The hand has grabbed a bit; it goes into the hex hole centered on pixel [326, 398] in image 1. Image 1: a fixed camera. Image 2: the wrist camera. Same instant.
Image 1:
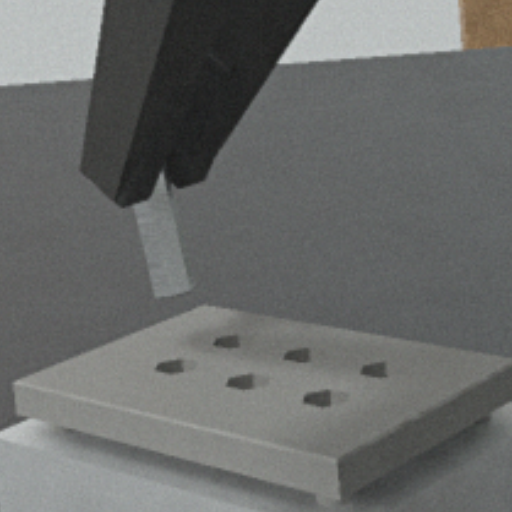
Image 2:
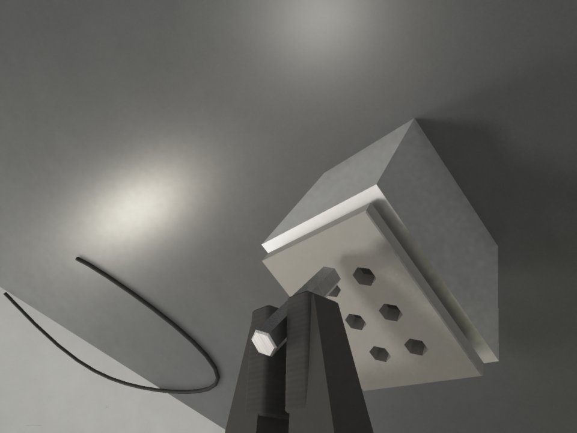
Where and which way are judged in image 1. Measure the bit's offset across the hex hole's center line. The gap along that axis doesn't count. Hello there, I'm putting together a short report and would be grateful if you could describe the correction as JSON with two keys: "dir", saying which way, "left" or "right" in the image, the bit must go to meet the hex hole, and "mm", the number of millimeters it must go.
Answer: {"dir": "right", "mm": 22.1}

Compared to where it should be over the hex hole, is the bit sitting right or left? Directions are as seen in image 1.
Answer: left

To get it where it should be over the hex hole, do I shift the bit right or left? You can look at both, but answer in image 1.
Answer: right

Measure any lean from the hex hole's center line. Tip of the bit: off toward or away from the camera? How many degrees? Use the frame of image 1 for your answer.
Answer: Toward, 8°

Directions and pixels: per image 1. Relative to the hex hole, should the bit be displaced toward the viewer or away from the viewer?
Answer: Toward the viewer

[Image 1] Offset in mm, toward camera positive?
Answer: -33.4 mm

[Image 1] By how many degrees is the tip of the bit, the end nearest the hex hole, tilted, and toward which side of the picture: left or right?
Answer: 8° to the right
